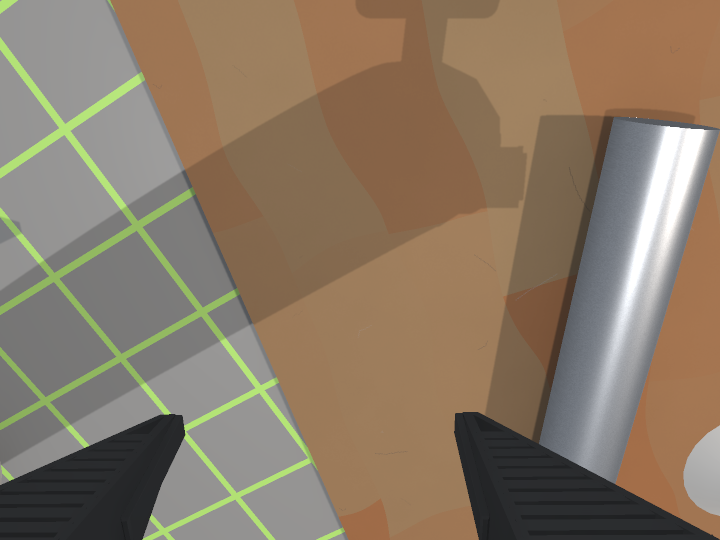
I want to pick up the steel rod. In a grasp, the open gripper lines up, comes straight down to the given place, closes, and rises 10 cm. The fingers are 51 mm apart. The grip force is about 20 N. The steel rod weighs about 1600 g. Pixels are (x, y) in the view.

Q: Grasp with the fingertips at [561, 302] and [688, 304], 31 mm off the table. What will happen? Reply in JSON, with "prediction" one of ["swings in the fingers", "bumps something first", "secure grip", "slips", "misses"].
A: {"prediction": "slips"}
